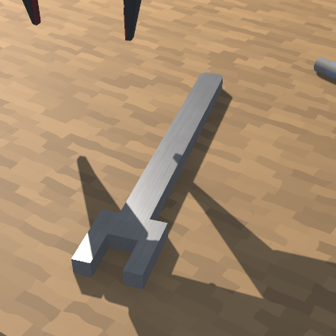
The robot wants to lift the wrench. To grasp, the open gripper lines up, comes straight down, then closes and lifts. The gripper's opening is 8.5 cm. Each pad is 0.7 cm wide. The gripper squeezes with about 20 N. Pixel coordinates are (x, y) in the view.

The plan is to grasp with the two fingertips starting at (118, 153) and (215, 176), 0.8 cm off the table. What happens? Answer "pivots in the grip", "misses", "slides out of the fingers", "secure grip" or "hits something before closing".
secure grip
